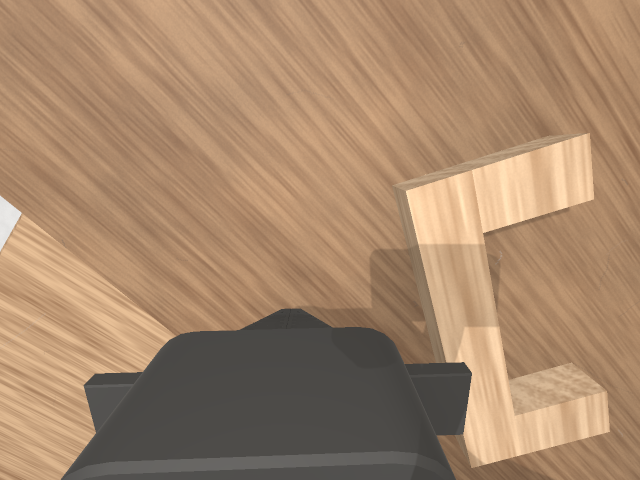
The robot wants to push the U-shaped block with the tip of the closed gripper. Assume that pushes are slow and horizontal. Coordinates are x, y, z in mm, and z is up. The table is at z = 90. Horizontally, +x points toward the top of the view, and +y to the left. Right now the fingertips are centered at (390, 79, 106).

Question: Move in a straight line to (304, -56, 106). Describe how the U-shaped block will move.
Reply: It slides, and turns counterclockwise by about 20° (seen from above).
